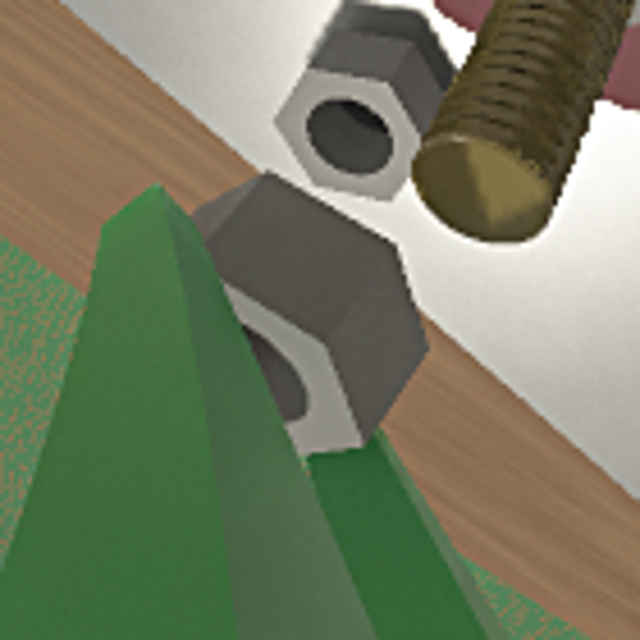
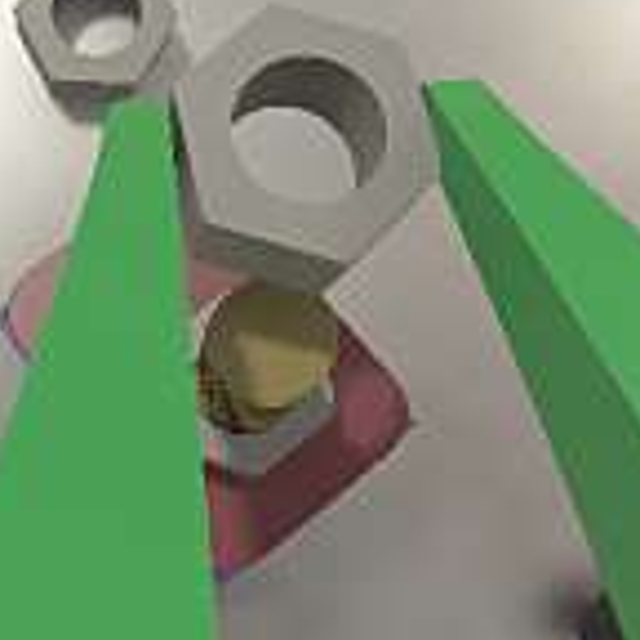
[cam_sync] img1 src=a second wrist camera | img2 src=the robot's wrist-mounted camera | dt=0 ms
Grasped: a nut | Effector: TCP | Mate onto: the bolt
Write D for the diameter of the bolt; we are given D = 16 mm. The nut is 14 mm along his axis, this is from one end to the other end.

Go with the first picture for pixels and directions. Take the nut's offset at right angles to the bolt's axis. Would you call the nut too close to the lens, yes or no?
No

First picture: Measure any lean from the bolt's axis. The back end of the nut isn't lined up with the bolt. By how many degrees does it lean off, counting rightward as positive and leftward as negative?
-5°

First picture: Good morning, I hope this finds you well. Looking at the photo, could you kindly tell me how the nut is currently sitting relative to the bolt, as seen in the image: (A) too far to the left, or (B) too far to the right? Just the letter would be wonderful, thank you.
A
